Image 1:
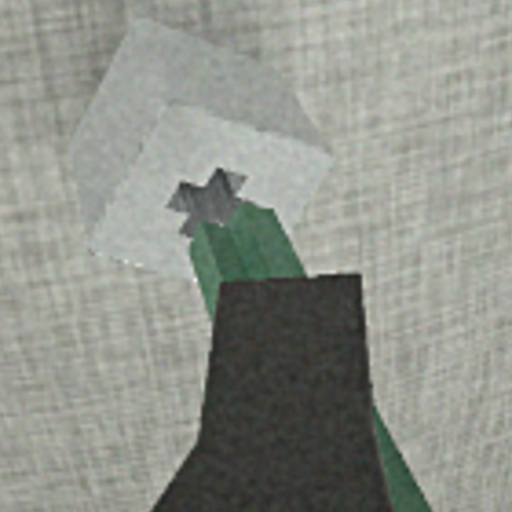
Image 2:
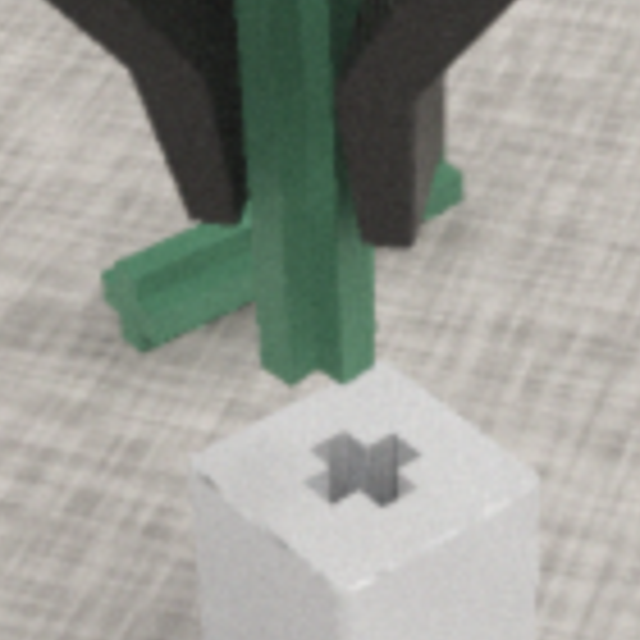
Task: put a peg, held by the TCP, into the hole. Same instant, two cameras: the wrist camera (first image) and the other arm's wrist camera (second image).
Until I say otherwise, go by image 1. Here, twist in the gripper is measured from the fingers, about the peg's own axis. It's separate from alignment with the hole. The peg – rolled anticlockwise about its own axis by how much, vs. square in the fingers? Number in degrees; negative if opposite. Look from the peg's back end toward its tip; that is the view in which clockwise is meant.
-31
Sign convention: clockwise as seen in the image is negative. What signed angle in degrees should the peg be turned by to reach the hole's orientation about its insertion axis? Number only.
-5
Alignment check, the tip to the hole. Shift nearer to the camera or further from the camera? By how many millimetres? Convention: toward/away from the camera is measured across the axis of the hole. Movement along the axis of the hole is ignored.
Further, 4 mm
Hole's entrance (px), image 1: (212, 205)
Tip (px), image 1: (238, 243)
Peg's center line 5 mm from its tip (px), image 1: (249, 270)
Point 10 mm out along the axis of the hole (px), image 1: (232, 253)
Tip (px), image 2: (318, 350)
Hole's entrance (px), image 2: (362, 468)
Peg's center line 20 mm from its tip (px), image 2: (310, 171)
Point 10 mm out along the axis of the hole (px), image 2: (360, 386)
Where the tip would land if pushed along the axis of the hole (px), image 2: (322, 458)
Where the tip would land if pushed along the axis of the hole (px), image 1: (211, 179)
